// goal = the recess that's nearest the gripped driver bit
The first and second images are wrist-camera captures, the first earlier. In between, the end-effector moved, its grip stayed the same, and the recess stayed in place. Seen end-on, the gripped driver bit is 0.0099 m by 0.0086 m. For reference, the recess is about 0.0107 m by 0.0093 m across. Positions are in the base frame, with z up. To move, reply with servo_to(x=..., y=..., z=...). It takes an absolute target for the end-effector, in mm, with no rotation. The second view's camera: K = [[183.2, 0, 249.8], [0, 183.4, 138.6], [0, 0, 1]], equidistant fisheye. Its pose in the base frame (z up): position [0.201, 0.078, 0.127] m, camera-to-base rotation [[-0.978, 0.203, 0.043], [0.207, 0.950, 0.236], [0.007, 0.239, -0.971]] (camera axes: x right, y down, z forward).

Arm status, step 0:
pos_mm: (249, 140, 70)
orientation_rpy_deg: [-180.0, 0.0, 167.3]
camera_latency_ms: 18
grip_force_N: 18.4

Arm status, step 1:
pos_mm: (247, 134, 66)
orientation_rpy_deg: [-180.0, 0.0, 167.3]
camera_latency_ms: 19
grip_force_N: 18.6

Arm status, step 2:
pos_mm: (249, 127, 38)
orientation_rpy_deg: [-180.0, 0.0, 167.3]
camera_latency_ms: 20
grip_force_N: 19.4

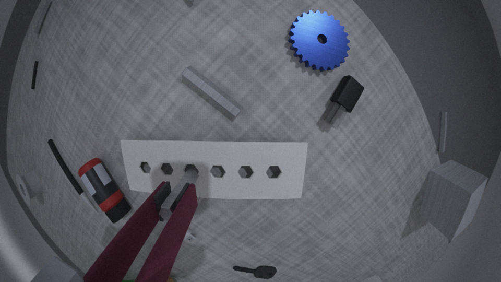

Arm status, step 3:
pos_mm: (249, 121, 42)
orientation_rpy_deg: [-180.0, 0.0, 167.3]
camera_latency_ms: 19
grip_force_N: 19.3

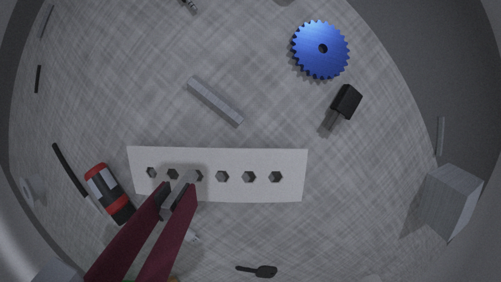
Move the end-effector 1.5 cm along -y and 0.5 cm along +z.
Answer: servo_to(x=249, y=106, z=47)
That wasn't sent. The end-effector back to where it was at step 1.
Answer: servo_to(x=247, y=134, z=66)
